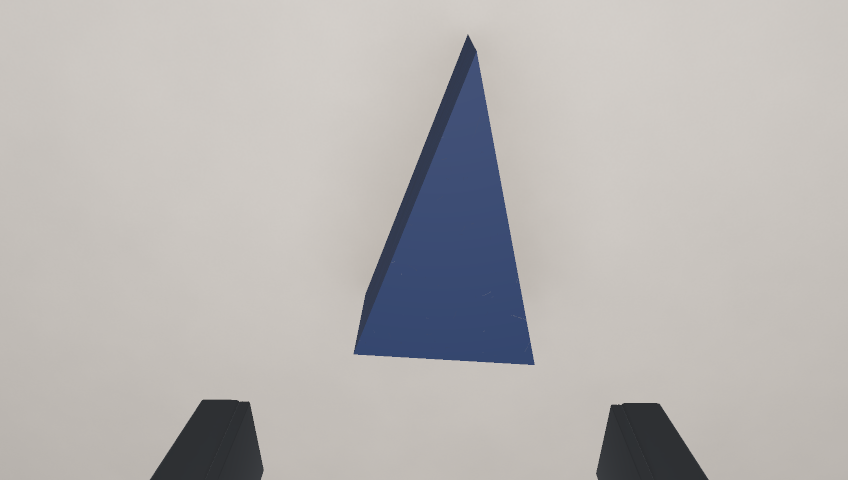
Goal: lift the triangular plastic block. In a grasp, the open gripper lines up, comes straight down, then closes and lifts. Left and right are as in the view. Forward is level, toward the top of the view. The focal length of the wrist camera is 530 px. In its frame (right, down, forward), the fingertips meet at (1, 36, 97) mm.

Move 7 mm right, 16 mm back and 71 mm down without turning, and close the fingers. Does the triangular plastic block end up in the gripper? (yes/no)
no

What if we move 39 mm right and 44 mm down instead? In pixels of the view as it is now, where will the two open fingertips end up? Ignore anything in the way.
(458, 302) and (706, 304)

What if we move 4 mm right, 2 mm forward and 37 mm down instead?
(316, 310) and (575, 312)

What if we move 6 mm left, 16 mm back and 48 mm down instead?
(295, 339) and (522, 341)

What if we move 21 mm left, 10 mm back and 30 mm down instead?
(212, 368) and (472, 370)

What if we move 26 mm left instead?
(116, 434) and (459, 437)
